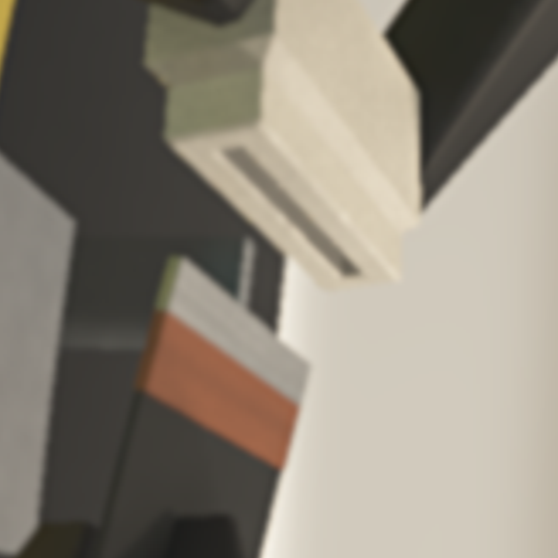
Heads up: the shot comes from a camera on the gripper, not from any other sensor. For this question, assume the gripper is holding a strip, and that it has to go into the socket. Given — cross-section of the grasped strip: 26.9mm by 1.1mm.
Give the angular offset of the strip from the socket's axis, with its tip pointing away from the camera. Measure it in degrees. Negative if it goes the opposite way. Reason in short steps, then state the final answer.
If it were straight, the strip would be seen about 69° from end-on
It's seen about 76° from end-on
Its rear end leans 76 - 69 = 7° further from the camera, so its tip points nearer to the camera
So: -7
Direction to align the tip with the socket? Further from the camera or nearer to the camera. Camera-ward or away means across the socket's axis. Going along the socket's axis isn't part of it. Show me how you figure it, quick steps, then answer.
Tip at x=248, y=316, socket at x=297, y=220
Gap along the axis ≈ 10.6 mm
Pushed straight in, it lands at x=252, y=199
Its miss has a component of 20.1 px nearer to the camera
Scale that way ≈ 5.02 px/mm
Offset = 20.1 / 5.02 = 4.0 mm
So: further
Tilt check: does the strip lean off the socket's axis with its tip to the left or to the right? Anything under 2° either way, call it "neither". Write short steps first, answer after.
Tip at x=248, y=316
10 mm back along its center line: x=217, y=434
If it were straight, that would be at x=246, y=434
The difference has a component of 29.4 px to the left
At about 12.5 px/mm, that's 29.4 / 12.5 = 2.4 mm
Its rear end leans asin(2.4 / 10) = 14° that way, so its tip points to the right
So: right
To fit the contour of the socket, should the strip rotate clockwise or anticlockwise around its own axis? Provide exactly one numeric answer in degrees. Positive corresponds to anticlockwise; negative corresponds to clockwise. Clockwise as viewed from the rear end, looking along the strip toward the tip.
2
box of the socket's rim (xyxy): [216, 147, 362, 278]
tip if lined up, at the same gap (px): x=295, y=333
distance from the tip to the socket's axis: 5.6 mm
